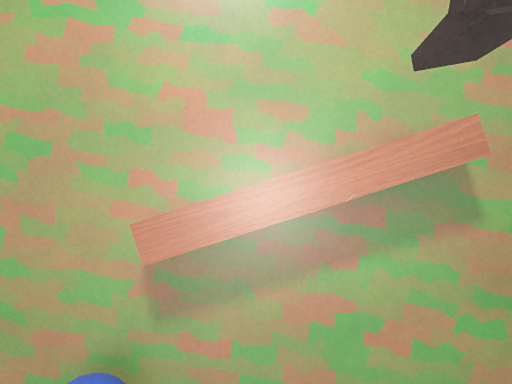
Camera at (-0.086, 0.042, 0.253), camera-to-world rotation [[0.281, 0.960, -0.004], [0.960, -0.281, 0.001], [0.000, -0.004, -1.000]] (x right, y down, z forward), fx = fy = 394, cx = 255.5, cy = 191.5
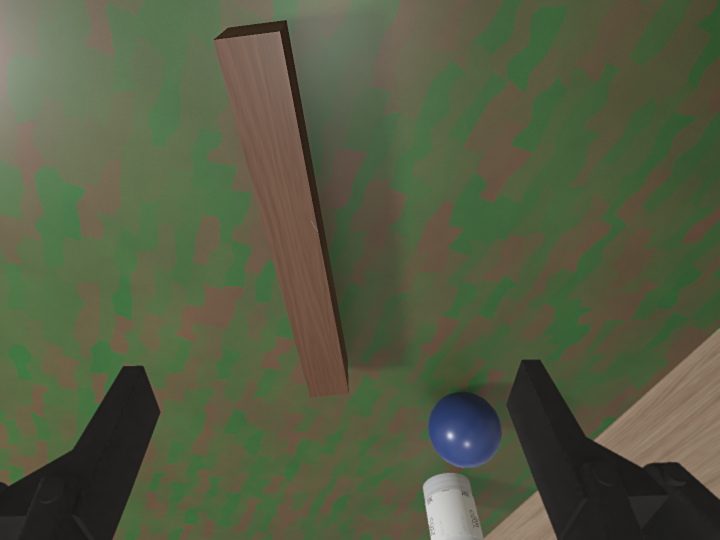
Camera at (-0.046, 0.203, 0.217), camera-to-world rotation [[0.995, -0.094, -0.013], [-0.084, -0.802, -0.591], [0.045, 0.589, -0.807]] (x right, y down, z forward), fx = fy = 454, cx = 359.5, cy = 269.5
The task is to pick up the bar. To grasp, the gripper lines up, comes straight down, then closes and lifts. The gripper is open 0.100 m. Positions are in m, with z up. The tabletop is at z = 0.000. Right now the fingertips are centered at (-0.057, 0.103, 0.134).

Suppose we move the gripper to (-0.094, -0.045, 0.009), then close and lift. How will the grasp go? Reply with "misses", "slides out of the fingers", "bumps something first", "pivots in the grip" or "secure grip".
misses

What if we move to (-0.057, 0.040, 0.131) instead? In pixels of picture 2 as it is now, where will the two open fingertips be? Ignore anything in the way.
(217, 495) and (490, 487)

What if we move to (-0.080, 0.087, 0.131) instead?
(101, 422) and (432, 415)

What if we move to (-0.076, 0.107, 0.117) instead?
(102, 341) and (436, 337)

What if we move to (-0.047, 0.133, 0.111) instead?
(176, 248) and (536, 247)

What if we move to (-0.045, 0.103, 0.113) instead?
(212, 331) and (530, 328)

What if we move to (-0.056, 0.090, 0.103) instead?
(197, 341) and (483, 337)

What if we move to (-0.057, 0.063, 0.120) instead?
(206, 433) and (488, 426)

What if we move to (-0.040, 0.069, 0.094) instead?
(261, 360) and (515, 356)
